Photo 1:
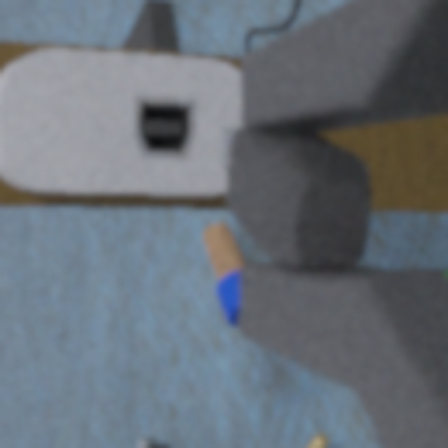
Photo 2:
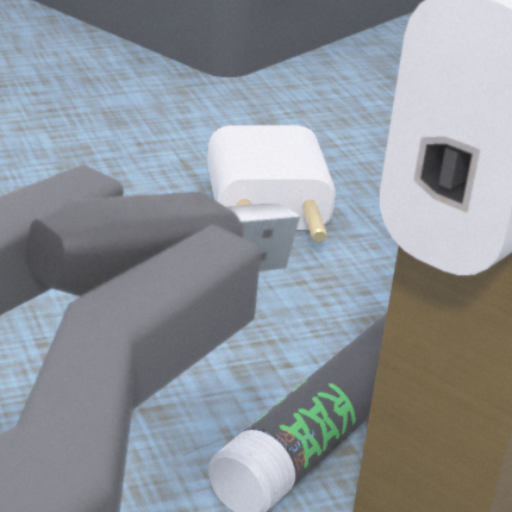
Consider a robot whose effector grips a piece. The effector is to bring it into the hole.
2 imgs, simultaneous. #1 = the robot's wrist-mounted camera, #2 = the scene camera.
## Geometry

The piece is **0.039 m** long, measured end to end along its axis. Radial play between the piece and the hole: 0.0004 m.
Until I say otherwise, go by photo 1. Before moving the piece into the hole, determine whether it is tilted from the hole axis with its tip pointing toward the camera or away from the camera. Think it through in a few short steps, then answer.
Tip at [250, 156]
30 mm back along its center line: [308, 203]
If it were straight, that would be at [369, 150]
The difference has a component of 59.6 px toward the camera
At about 8.36 px/mm, that's 59.6 / 8.36 = 7.1 mm
Its tail end leans asin(7.1 / 30) = 14° that way, so its tip points away from the camera
Answer: Away
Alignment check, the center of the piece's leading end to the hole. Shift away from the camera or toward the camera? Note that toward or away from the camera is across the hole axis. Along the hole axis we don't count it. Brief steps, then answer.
Photo 1: tip at [250, 156], hole at [165, 127]
Photo 2: tip at [277, 231], hole at [445, 170]
Let g be the gap along the axis, d the offset away from photo 1's camera, and s the offset downward in photo 1
s ≈ 5.5 mm
In photo 1 it looks 10.6 mm out along the axis: 0.34 g + 0.94 d - 0.05 s = 10.6
In photo 2 it looks 24.1 mm out along the axis: 0.61 g + 0.49 d + 0.62 s = 24.1
Solving: g = 34.7 mm, d = -1.0 mm
Answer: Away
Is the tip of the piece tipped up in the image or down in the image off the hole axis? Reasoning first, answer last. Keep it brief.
Tip at [250, 156]
30 mm back along its center line: [308, 203]
If it were straight, that would be at [369, 150]
The difference has a component of 46.4 px down in the image
At about 9.66 px/mm, that's 46.4 / 9.66 = 4.8 mm
Its tail end leans asin(4.8 / 30) = 9° that way, so its tip points up in the image
Answer: Up
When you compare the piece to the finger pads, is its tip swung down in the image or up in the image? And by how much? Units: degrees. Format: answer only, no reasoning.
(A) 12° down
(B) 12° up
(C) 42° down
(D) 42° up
B
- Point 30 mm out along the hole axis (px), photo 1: [238, 116]
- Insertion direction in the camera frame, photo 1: [-0.34, -0.03, 0.94]
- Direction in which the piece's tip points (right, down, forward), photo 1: [-0.12, -0.21, 0.97]
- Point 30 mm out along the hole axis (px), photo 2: [328, 236]
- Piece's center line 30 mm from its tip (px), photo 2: [105, 248]
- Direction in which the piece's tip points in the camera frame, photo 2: [0.80, -0.11, 0.58]
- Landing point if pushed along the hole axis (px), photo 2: [415, 157]
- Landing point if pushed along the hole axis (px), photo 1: [163, 161]
